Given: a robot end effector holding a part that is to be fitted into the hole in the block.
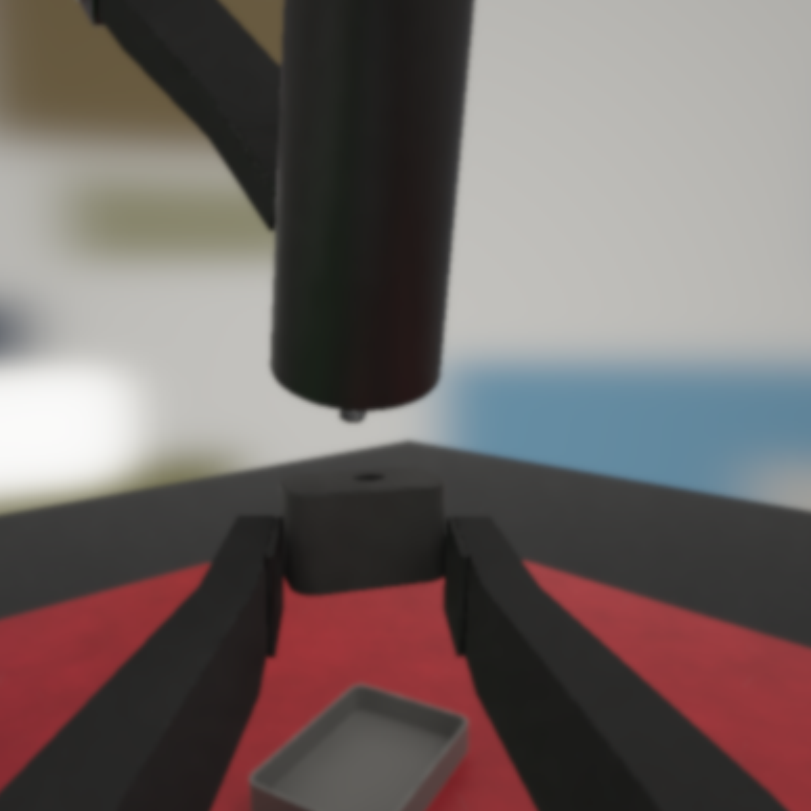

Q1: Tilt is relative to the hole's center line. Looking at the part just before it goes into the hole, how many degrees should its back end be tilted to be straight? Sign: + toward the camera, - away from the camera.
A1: -27°
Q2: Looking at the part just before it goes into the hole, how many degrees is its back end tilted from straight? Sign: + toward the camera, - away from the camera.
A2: +27°
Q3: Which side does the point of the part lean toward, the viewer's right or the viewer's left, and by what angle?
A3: The viewer's left, 4°
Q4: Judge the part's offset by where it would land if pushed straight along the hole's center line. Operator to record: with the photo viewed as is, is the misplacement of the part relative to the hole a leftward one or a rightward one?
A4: Leftward
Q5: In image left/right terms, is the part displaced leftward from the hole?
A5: Yes
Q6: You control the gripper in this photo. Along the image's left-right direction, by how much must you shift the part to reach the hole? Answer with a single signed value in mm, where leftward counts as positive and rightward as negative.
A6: -3.2 mm
